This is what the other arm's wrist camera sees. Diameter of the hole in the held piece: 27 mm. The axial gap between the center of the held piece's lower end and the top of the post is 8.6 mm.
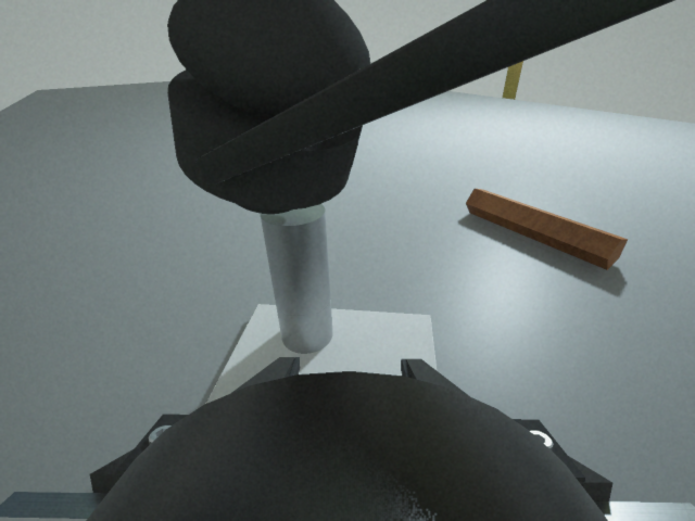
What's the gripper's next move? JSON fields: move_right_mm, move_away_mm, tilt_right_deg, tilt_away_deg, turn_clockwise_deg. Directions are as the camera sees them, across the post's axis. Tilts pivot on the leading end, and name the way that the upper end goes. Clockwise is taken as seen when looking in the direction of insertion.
{"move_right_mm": 9.0, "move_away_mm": -3.5, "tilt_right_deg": -11, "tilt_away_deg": 16, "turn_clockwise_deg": 0}

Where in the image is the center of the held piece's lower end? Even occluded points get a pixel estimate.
x=265, y=189

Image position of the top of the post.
x=292, y=211

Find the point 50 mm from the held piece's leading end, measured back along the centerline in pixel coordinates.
x=277, y=40

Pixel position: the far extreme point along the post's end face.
x=290, y=199

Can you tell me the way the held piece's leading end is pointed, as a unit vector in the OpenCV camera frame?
[-0.23, 0.68, 0.70]

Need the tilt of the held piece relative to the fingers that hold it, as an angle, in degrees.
50.1 deg

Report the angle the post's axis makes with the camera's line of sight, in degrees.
66.0 deg

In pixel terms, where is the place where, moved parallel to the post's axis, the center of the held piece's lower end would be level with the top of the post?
x=269, y=210

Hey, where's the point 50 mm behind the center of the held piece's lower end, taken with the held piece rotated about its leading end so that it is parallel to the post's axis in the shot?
x=240, y=29
